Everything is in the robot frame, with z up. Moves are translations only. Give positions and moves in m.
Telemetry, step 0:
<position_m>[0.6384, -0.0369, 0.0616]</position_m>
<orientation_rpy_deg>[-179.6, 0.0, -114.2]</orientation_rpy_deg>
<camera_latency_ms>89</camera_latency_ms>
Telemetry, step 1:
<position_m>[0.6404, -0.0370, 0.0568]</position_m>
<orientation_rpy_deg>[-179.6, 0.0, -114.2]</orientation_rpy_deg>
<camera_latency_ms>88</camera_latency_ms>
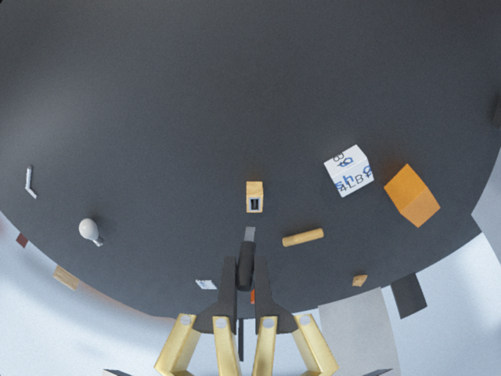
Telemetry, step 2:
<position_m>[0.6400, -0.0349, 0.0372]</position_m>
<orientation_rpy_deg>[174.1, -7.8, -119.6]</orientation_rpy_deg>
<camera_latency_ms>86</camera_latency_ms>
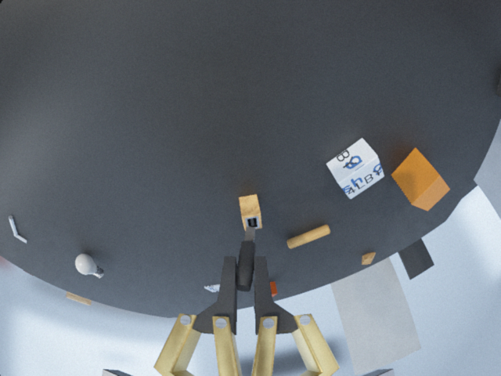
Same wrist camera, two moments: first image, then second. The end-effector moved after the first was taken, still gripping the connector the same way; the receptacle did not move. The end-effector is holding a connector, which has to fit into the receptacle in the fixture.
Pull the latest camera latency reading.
86 ms

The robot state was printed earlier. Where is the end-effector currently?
[0.6400, -0.0349, 0.0372]

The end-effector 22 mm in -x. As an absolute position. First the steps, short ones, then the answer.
Now at [0.6400, -0.0349, 0.0372]
Move by [-0.0220, 0.0000, 0.0000]
x: 0.6400 - 0.0220 = 0.6180
y: -0.0349 + 0.0000 = -0.0349
z: 0.0372 + 0.0000 = 0.0372
So: [0.6180, -0.0349, 0.0372]
